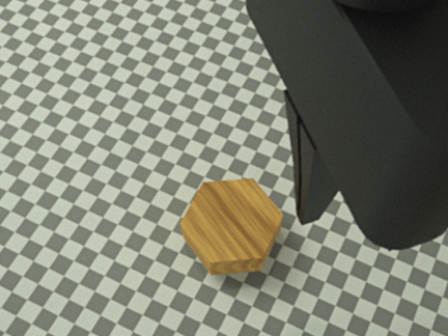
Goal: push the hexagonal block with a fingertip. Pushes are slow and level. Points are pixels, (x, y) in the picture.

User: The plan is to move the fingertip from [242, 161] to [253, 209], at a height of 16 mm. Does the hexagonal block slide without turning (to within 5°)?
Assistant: No.
